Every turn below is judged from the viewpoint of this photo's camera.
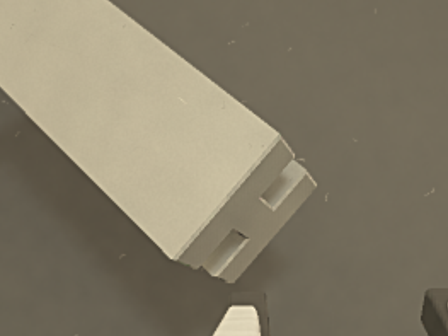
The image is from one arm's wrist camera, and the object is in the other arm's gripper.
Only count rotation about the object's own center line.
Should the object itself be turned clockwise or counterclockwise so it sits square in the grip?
Clockwise

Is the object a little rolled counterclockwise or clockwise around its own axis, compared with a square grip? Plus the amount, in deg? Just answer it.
30° counterclockwise
